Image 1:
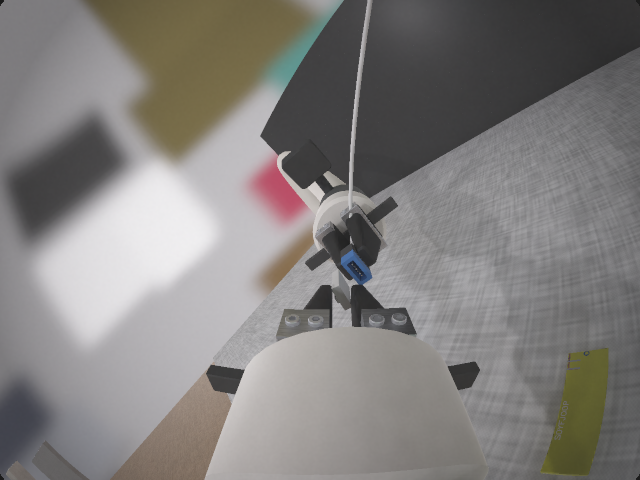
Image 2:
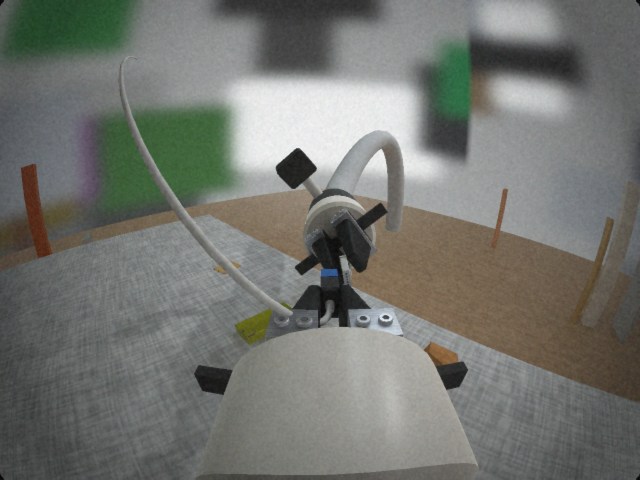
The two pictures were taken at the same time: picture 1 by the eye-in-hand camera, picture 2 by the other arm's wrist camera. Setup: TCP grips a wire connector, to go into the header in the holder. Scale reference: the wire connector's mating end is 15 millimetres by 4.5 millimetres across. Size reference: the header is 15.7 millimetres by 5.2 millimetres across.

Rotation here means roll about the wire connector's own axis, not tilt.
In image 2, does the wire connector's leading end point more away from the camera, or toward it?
Toward
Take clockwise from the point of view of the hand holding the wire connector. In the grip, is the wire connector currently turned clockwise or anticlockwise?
Anticlockwise
